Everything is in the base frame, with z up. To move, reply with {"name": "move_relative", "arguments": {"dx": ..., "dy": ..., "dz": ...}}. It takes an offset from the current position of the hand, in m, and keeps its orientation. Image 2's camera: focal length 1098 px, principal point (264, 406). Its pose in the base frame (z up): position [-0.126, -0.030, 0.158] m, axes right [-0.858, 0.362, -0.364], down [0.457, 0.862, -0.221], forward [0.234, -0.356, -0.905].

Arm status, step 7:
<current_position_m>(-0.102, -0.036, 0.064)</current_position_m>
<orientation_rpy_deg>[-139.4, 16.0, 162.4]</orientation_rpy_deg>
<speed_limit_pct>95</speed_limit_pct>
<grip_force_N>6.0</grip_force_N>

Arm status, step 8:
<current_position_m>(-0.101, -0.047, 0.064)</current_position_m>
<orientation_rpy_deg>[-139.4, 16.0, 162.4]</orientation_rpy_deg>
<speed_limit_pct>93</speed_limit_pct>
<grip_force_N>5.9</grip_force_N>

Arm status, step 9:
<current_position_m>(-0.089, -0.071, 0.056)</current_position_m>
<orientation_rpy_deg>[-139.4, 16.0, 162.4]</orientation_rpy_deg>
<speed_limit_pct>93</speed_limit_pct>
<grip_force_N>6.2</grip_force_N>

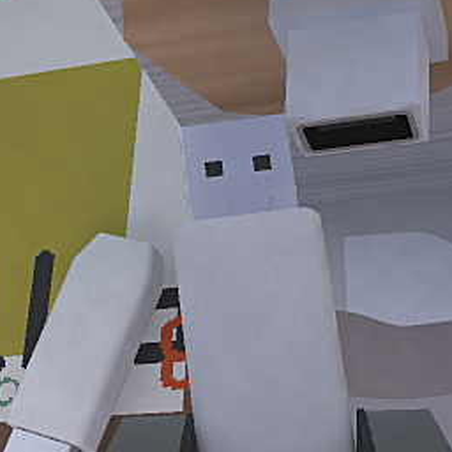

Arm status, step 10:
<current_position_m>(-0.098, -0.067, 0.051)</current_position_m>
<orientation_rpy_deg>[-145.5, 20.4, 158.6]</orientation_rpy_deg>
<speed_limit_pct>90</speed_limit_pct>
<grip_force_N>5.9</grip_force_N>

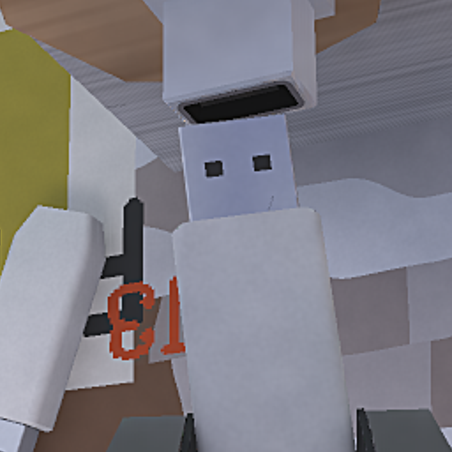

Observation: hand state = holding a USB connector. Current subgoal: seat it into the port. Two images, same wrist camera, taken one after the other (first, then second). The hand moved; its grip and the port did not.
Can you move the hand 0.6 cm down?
{"name": "move_relative", "arguments": {"dx": 0.000, "dy": 0.000, "dz": -0.006}}
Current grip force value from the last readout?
5.9 N
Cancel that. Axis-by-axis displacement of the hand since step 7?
(0.004, -0.031, -0.013)
